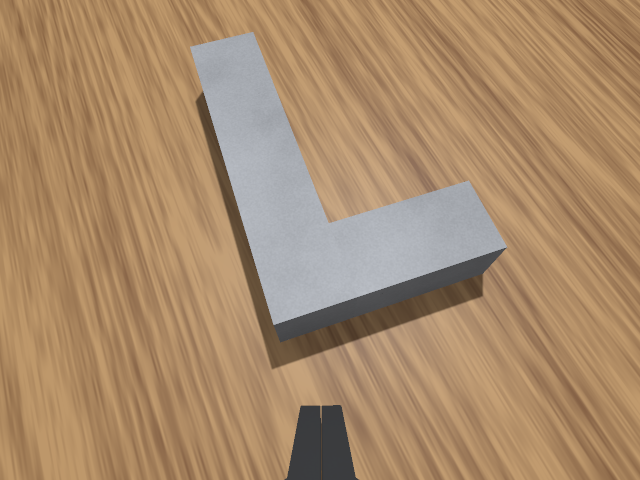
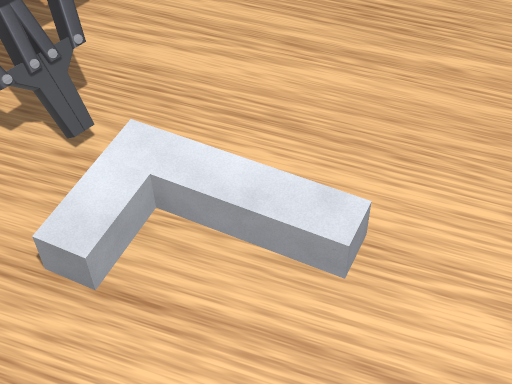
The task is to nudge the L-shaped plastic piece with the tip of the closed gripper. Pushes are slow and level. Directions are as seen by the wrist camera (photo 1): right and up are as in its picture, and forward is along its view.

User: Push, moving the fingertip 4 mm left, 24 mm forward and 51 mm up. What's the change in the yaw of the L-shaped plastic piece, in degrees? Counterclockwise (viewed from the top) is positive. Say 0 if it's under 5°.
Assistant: 0
